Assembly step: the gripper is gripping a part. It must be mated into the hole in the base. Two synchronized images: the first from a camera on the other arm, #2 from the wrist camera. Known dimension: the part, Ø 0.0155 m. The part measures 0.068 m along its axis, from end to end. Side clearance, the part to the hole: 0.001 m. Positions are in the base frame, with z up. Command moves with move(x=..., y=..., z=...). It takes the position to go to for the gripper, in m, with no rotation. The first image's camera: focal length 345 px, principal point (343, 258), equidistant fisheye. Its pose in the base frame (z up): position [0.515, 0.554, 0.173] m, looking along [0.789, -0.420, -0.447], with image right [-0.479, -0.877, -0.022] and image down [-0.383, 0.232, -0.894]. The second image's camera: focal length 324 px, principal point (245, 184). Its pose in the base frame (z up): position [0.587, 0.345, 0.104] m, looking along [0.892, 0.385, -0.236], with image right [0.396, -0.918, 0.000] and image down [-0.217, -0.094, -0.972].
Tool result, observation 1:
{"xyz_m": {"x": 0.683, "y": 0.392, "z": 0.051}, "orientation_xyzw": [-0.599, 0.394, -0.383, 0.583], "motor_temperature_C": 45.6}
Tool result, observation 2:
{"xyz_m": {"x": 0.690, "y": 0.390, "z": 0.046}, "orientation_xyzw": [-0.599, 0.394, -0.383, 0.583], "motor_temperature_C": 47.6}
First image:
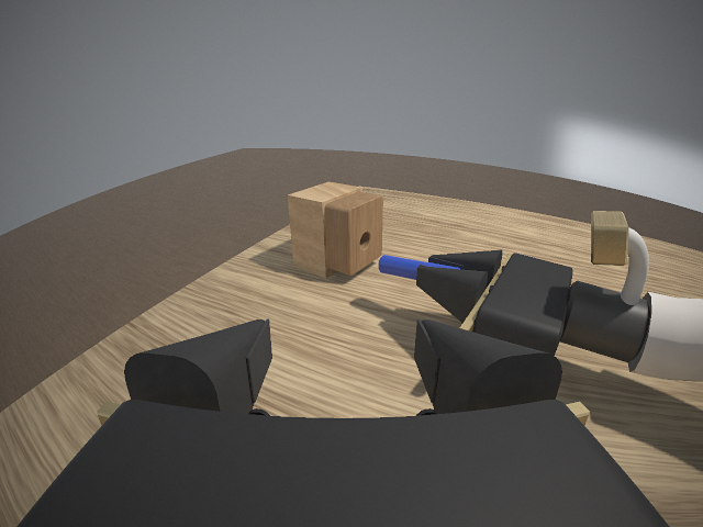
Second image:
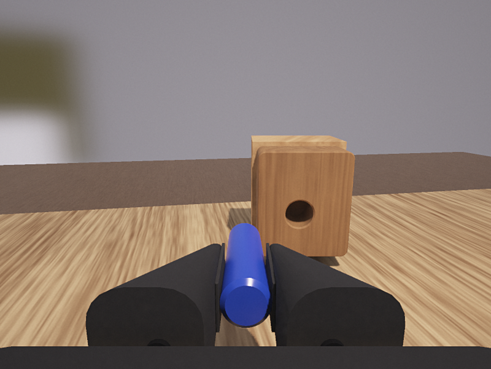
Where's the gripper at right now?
{"x": 0.690, "y": 0.390, "z": 0.046}
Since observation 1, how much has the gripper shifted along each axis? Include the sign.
{"x": 0.007, "y": -0.002, "z": -0.005}
